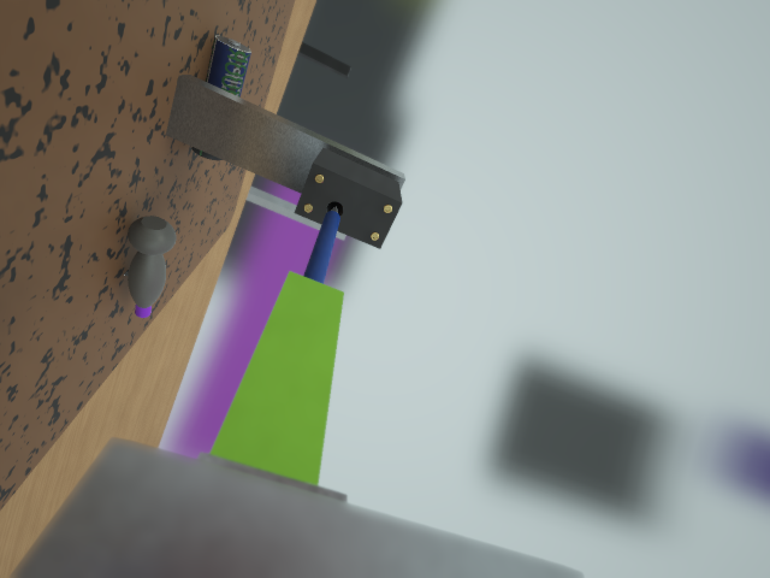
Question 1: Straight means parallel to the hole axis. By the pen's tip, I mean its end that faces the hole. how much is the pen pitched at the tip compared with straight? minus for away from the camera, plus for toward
+2.0°

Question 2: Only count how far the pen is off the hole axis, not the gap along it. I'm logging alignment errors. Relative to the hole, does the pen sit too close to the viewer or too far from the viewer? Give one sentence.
It sits too close to the viewer.

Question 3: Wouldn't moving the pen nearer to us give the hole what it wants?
No
